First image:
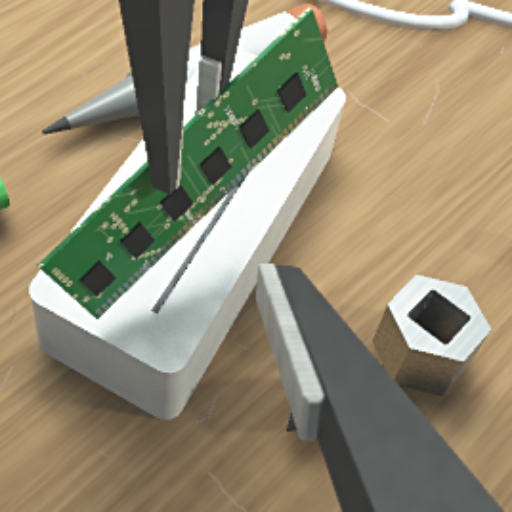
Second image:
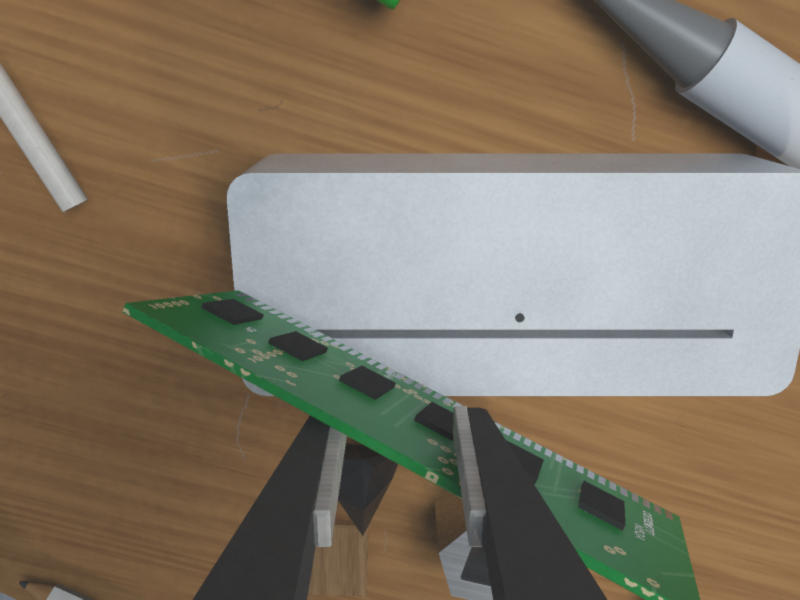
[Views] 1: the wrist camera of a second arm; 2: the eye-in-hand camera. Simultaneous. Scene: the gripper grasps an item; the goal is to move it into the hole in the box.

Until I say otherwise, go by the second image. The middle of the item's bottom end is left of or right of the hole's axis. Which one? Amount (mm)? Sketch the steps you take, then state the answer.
Leading end at (438, 397), hole at (518, 334)
Gap along the axis ≈ 22.0 mm
Pushed straight in, it lands at (433, 350)
Its miss has a component of 86.5 px left
Scale that way ≈ 4.64 px/mm
Offset = 86.5 / 4.64 = 18.6 mm
Final answer: left, 18.6 mm

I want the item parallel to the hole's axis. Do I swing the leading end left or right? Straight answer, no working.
left

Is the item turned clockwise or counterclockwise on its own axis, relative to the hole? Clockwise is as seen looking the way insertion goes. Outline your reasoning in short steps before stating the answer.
Across its leading end, its midline runs from (247, 298) to (664, 513)
Matched to the hole, that would run from (232, 375) to (690, 423)
So it's rolled about 22° clockwise
Final answer: clockwise

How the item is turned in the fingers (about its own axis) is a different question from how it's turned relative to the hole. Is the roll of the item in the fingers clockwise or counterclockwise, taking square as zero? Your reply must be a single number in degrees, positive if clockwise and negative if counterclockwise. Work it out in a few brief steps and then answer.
Across its leading end, its midline runs from (247, 298) to (664, 513)
Square in the fingers, that would run from (232, 383) to (690, 413)
So it's rolled about 24° clockwise
Final answer: 24

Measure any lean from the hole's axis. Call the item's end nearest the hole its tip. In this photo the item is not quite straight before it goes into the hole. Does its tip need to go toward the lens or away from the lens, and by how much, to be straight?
Toward the lens, 19°

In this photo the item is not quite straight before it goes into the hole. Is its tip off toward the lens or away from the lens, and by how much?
Away from the lens, 19°
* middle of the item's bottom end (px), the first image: (218, 200)
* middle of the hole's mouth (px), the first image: (229, 197)
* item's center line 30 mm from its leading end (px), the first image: (183, 144)
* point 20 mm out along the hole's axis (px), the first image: (235, 155)
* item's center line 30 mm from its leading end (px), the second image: (389, 439)
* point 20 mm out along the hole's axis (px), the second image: (536, 374)
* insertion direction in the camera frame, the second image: [0.00, -0.33, 0.94]
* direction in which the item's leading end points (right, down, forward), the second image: [0.29, -0.07, 0.95]
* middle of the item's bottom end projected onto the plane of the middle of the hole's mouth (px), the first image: (212, 245)

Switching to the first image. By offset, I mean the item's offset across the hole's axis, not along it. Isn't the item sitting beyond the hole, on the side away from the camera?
No
